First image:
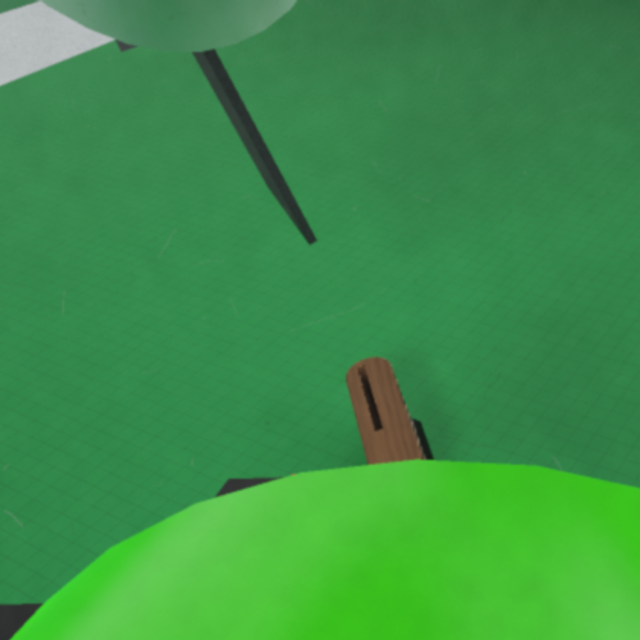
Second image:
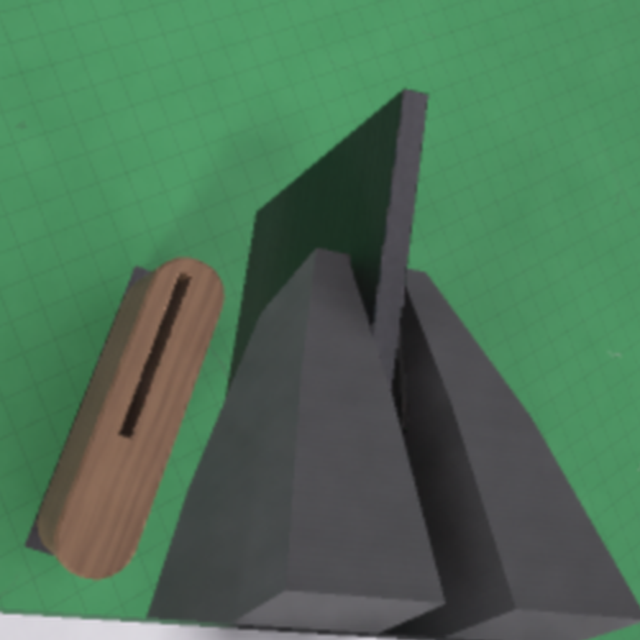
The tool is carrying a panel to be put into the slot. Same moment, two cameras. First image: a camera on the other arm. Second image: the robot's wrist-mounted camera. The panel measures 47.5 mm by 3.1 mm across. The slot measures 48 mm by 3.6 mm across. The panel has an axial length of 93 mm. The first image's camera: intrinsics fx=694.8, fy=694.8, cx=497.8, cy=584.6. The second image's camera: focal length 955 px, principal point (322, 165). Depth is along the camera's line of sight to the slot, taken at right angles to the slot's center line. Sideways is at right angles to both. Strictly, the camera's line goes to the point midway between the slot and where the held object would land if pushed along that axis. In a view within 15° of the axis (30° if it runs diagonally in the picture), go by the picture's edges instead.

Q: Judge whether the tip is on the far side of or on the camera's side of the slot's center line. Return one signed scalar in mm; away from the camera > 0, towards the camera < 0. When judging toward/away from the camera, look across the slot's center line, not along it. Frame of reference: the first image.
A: 0
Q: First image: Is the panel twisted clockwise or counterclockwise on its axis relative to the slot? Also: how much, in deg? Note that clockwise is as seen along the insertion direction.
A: Counterclockwise, 10.9 degrees
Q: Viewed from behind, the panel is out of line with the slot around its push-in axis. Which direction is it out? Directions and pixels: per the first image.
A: Counterclockwise
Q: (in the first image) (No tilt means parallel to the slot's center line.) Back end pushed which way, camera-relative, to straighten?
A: Away from the camera.
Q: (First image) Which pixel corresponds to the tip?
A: (291, 212)
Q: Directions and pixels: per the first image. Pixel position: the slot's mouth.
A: (369, 396)
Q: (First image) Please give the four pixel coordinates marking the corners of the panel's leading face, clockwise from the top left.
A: (267, 187), (275, 183), (317, 240), (309, 245)
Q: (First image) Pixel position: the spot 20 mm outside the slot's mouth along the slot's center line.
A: (353, 359)
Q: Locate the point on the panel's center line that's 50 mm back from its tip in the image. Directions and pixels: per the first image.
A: (205, 55)
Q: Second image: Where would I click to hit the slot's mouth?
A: (156, 352)
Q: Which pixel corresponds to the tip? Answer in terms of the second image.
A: (244, 327)
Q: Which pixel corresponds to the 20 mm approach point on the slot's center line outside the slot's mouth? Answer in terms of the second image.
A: (173, 347)
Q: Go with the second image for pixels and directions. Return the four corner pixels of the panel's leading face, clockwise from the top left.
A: (255, 212), (270, 214), (232, 448), (216, 446)
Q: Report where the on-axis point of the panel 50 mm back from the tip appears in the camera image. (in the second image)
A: (301, 313)
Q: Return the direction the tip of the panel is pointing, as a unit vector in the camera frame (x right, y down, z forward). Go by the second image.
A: [-0.25, 0.20, 0.95]
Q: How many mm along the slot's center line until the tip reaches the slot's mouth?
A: 83 mm
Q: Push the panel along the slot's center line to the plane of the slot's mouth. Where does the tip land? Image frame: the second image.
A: (156, 352)
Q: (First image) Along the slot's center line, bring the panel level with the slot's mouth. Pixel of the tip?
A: (369, 396)
